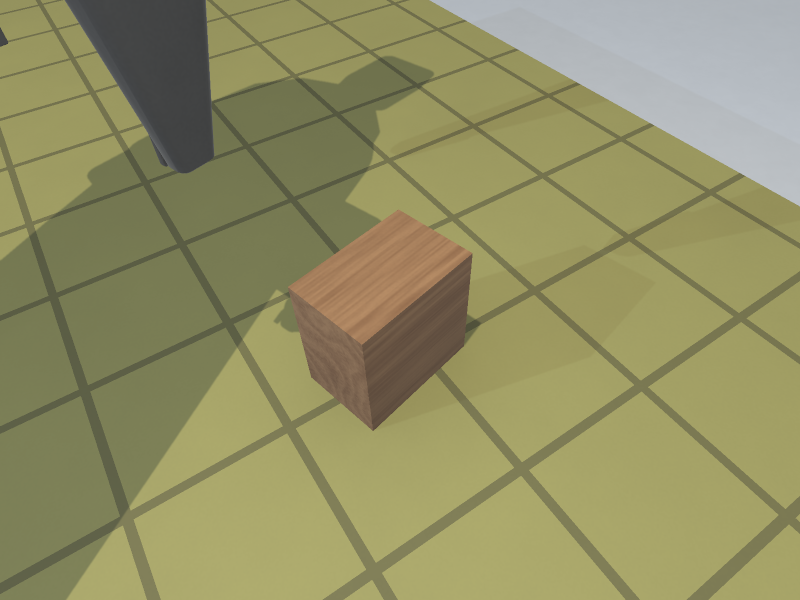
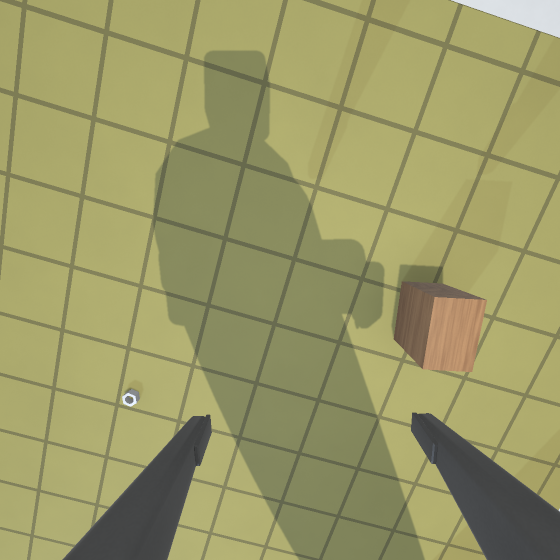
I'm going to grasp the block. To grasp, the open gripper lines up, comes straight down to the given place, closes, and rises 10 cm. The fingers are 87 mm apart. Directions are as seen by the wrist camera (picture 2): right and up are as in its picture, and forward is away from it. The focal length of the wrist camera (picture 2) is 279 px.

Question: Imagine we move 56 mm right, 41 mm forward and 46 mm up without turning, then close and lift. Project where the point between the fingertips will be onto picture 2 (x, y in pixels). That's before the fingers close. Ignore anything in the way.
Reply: (398, 307)

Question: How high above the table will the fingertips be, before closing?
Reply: 25 mm

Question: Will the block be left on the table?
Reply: No.

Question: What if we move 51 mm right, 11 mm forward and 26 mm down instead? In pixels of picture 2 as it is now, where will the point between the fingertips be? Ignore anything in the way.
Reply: (415, 465)

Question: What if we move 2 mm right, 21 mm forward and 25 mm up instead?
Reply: (309, 353)

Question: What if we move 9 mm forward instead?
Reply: (308, 412)

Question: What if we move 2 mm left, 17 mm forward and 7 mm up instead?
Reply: (302, 389)
